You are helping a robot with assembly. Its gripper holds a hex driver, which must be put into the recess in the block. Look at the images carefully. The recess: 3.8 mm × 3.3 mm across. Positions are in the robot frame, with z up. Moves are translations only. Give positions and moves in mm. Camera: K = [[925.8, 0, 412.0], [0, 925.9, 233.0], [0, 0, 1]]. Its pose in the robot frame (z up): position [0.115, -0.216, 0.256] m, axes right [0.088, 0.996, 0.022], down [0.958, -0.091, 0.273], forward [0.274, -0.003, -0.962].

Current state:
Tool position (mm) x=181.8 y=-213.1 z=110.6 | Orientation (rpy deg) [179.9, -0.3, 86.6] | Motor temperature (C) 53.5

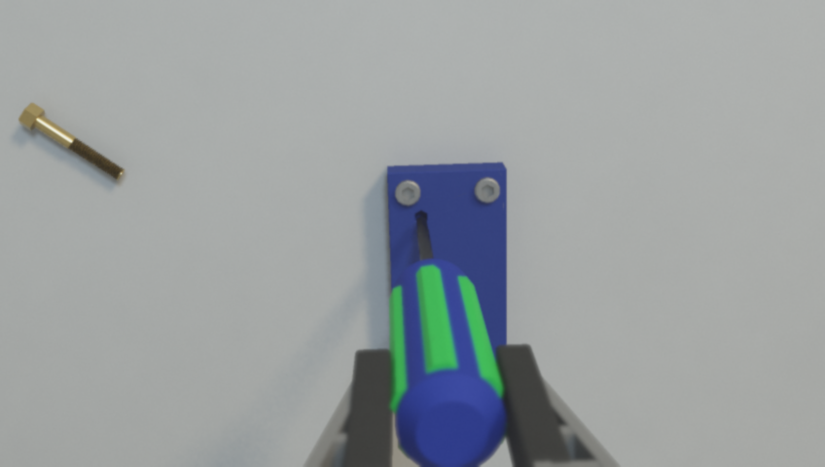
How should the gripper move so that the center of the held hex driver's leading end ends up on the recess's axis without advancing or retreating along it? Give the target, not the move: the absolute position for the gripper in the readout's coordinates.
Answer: x=181.6 y=-213.1 z=110.6
